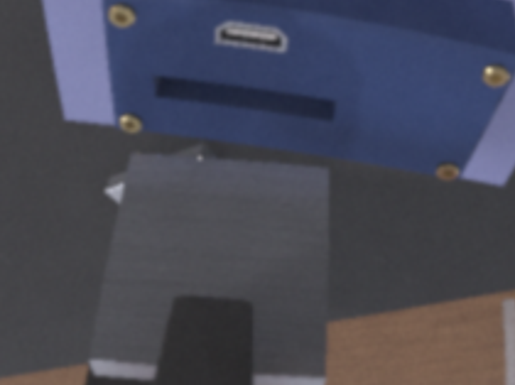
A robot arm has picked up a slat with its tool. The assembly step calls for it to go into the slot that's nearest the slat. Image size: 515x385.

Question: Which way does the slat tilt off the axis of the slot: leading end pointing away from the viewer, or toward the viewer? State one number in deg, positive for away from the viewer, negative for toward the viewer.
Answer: +2

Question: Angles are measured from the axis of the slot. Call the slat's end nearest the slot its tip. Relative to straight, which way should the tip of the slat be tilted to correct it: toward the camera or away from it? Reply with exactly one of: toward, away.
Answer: toward

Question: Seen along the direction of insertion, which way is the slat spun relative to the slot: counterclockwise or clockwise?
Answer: It's spun counterclockwise.

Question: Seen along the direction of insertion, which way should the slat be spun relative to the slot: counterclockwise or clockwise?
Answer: It should be spun clockwise.
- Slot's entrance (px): (244, 97)
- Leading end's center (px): (229, 168)
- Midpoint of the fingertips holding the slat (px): (213, 322)
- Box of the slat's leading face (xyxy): [131, 152, 329, 186]
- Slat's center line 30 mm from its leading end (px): (216, 281)
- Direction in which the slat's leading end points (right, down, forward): [0.03, -0.88, 0.47]
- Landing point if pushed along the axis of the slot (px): (243, 96)
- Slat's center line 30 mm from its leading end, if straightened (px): (208, 282)
